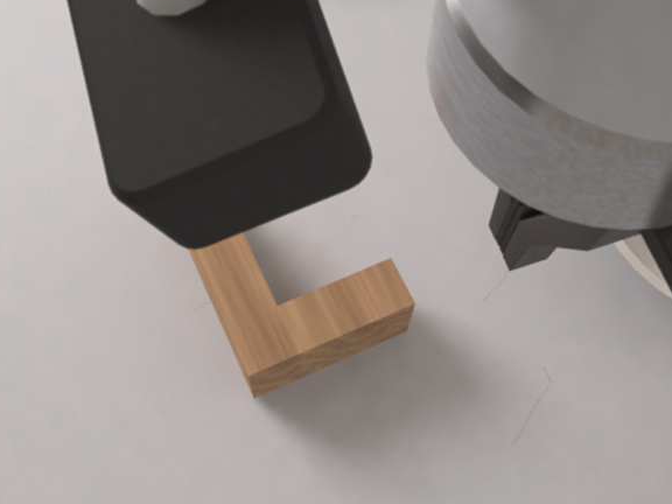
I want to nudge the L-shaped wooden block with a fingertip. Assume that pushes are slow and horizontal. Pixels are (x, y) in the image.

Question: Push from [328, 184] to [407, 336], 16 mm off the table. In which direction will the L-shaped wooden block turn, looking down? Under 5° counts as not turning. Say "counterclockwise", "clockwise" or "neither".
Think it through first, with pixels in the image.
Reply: In the image, it goes mostly down.
The center of mass is at [270, 293].
The push's line passes right of the center of mass.
Pushing down, right of the center of mass, turns it clockwise.
Answer: clockwise
